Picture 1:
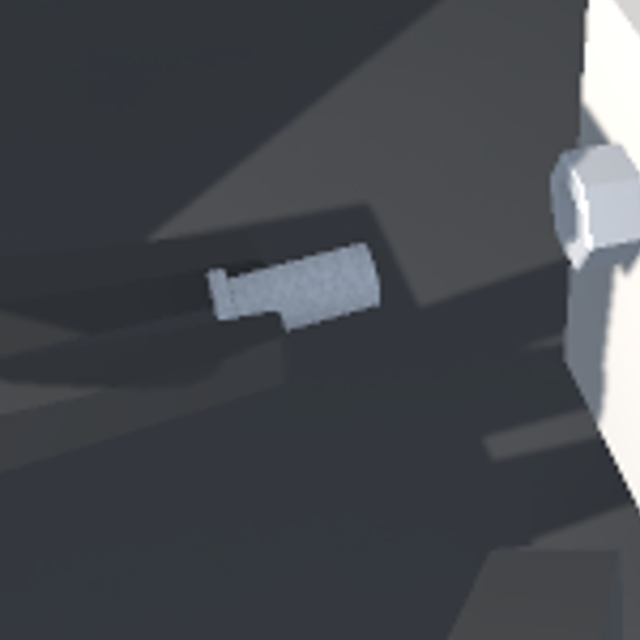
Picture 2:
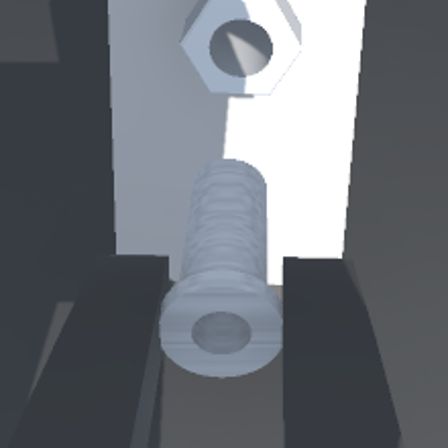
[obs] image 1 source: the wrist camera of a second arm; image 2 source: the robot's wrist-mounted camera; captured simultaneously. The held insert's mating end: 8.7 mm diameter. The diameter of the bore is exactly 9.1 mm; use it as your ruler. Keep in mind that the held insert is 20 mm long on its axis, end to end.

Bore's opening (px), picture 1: x=568, y=212
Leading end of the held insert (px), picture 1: x=371, y=273
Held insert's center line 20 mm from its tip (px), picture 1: x=220, y=315
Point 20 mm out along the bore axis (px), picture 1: x=430, y=237
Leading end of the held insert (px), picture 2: x=228, y=189
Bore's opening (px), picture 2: x=241, y=48
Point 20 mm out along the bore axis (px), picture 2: x=233, y=119
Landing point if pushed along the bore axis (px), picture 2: x=239, y=76
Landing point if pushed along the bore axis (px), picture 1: x=566, y=235
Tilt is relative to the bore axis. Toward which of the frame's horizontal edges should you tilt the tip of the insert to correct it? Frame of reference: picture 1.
Toward the bottom edge
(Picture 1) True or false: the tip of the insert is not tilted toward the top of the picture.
False
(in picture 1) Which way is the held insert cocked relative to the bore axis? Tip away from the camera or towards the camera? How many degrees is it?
Towards, 2.1°
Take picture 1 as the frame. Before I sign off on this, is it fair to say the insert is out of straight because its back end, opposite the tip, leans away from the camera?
Yes
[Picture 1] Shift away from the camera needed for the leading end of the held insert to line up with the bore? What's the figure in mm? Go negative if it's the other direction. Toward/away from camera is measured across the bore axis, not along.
-2.9
